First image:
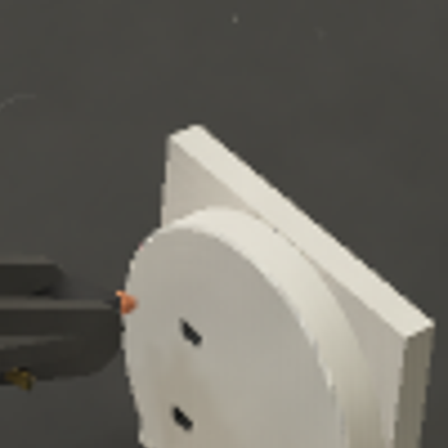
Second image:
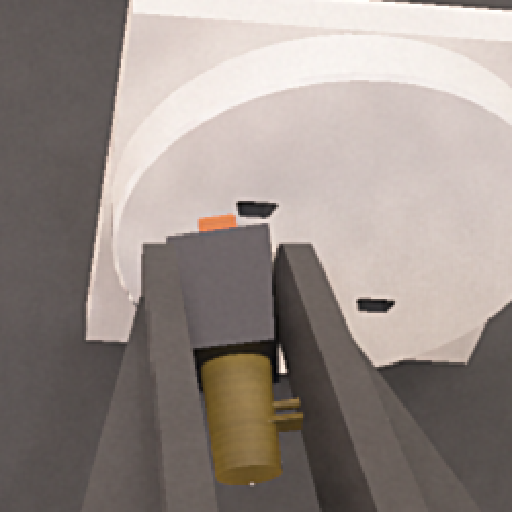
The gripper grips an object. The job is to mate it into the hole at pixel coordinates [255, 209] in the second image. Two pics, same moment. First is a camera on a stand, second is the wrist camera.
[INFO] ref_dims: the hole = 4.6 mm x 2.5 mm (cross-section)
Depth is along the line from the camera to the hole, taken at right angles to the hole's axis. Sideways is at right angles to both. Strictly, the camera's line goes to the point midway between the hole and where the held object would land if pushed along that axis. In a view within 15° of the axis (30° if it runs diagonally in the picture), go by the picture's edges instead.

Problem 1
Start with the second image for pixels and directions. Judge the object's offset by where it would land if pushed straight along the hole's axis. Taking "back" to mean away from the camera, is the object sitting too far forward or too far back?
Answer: too far forward

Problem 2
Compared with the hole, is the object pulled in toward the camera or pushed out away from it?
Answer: Pulled in

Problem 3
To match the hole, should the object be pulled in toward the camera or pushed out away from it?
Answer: Pushed out

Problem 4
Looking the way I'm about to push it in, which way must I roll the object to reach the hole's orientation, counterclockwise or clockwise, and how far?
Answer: Clockwise, 15°.

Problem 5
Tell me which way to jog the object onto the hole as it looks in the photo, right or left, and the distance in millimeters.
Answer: Right, 4.4 millimeters

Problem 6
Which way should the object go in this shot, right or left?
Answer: It should go right.

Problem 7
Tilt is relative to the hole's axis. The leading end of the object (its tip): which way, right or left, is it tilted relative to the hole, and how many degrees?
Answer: Left, 2°

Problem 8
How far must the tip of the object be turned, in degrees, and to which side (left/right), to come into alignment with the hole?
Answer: 2 degrees, right

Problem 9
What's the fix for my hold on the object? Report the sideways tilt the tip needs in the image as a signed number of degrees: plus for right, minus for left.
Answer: 2°

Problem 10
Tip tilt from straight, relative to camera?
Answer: 7° away from the camera.

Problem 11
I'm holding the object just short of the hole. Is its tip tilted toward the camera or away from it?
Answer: Away from the camera.
